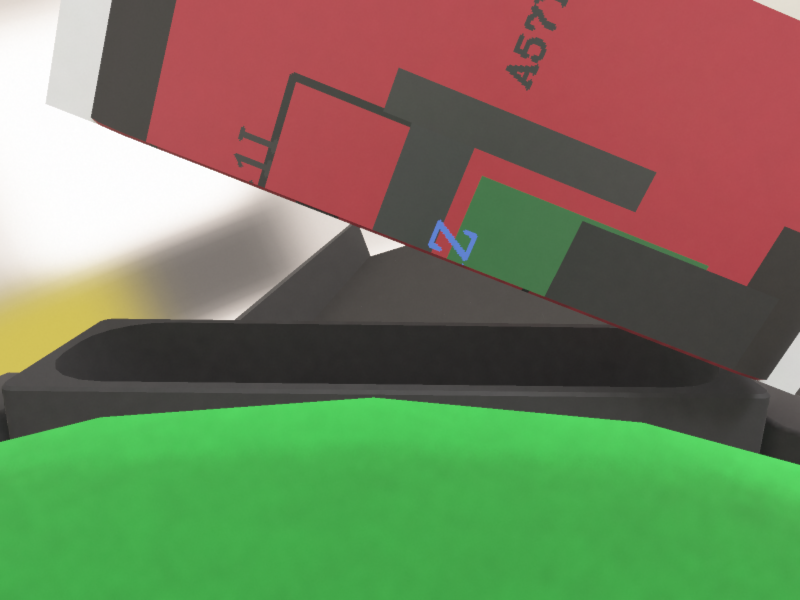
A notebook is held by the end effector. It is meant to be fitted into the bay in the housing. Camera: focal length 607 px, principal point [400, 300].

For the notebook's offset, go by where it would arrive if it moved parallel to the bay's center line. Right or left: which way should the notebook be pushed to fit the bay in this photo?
It should be pushed to the left.
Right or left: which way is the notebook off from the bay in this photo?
It's off to the right.
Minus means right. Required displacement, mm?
6.1 mm
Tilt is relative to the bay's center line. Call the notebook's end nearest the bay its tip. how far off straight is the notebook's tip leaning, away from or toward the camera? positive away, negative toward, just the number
+6°
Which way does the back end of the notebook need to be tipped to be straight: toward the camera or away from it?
The back end needs to be tipped away from the camera.
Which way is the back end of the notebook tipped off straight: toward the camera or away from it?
The back end is tipped toward the camera.
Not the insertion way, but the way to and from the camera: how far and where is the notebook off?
7.0 mm too close to the camera
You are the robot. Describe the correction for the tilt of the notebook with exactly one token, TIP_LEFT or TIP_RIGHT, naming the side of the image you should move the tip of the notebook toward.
TIP_RIGHT
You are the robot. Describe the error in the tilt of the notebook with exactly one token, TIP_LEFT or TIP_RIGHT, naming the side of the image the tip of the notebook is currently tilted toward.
TIP_LEFT
